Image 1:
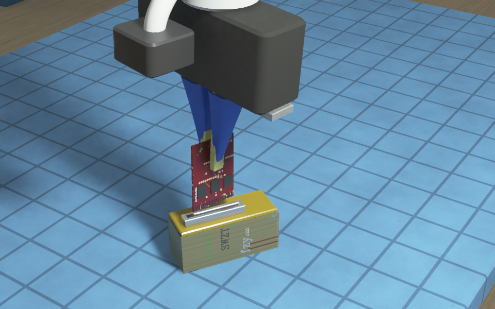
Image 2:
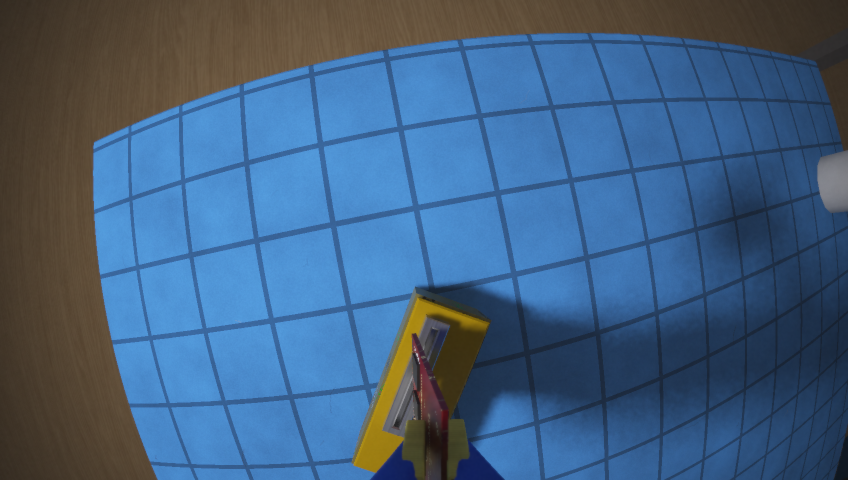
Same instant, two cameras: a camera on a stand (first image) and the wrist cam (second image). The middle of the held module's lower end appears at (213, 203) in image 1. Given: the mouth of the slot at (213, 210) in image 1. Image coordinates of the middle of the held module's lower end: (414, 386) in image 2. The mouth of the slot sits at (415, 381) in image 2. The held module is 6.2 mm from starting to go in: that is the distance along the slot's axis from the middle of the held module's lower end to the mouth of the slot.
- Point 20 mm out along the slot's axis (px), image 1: (212, 188)
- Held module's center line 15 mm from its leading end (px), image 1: (213, 186)
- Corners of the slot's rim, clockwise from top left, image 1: (186, 215), (238, 202), (239, 204), (187, 217)
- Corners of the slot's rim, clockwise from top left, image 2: (432, 328), (438, 330), (399, 428), (393, 426)
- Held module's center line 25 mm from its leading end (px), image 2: (425, 421)
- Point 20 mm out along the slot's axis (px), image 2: (416, 399)
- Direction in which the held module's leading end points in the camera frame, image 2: [-0.15, -0.09, 0.98]
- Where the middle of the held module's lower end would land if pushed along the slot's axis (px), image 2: (414, 381)
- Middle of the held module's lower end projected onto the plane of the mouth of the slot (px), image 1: (213, 210)
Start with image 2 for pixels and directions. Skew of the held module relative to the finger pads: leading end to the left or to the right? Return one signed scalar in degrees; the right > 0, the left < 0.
-9.9
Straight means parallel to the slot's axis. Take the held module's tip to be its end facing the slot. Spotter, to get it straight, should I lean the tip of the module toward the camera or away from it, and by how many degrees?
Away from the camera, 7.7°
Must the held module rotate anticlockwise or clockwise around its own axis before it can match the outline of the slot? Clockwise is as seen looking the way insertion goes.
Clockwise
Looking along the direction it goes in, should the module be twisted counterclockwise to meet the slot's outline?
No.
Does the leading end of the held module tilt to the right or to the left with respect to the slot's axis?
Left
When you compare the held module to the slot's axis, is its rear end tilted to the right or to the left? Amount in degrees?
6.2° right
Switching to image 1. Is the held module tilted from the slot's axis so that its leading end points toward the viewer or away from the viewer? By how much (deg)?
9.8° toward
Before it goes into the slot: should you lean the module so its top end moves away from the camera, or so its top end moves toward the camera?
toward
